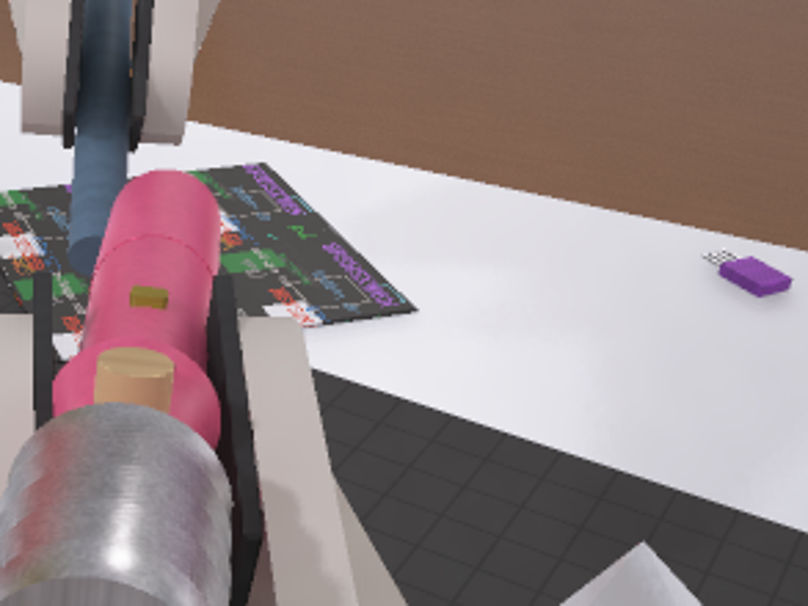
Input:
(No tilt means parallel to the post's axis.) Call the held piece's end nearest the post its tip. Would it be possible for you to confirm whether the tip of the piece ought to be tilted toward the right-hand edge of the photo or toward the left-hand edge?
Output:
It ought to be tilted toward the left-hand edge.
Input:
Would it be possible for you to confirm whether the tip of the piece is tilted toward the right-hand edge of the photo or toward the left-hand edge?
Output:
It is tilted toward the right-hand edge.
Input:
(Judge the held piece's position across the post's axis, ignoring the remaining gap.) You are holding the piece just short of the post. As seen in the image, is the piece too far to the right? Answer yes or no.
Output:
Yes
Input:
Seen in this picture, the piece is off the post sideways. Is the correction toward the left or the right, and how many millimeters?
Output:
Toward the left, 6.8 mm
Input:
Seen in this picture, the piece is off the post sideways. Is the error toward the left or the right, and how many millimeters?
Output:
Toward the right, 6.8 mm
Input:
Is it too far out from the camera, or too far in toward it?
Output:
Too far in toward the camera, 7.5 mm.
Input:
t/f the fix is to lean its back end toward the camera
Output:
false
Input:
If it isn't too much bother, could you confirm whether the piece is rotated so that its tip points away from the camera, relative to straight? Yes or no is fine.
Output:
Yes
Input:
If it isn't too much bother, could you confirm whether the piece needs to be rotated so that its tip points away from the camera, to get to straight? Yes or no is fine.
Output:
No
